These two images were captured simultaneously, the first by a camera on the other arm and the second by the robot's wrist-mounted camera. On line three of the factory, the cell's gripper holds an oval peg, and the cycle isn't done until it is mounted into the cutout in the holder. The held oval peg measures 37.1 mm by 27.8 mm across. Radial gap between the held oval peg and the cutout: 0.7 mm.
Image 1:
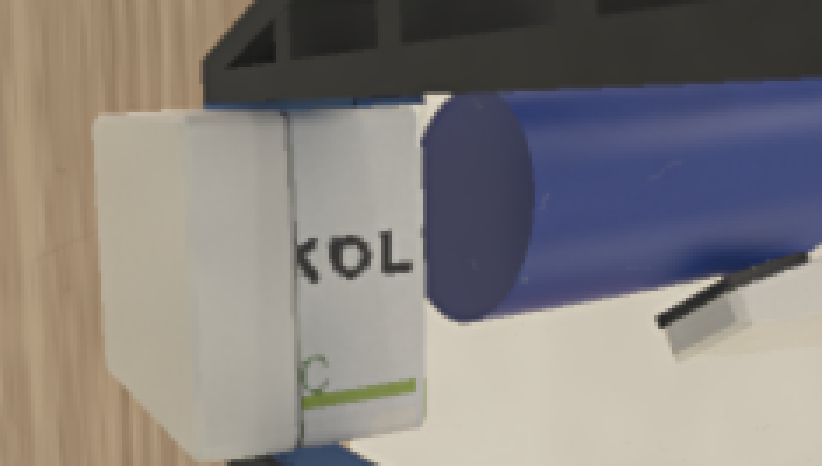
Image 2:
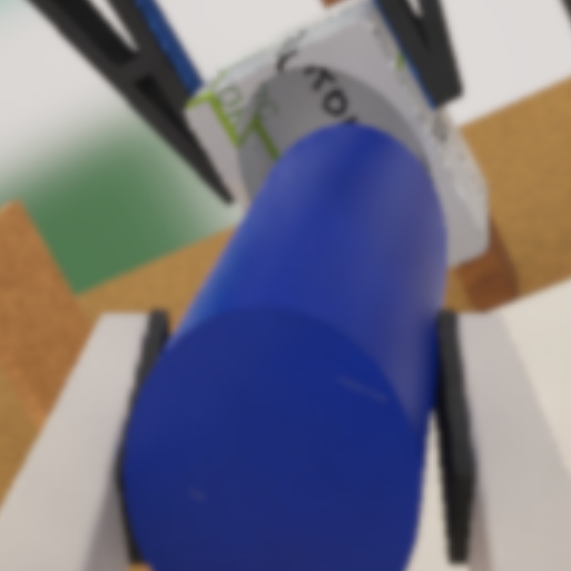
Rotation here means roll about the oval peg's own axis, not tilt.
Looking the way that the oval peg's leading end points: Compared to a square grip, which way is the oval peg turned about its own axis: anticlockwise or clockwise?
clockwise
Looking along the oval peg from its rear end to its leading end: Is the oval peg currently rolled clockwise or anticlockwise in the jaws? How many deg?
clockwise, 2 degrees
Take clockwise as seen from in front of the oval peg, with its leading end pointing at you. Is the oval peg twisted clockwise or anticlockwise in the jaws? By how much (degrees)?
anticlockwise, 2 degrees
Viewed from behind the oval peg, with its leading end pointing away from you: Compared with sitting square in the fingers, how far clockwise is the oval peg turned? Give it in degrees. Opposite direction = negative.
2
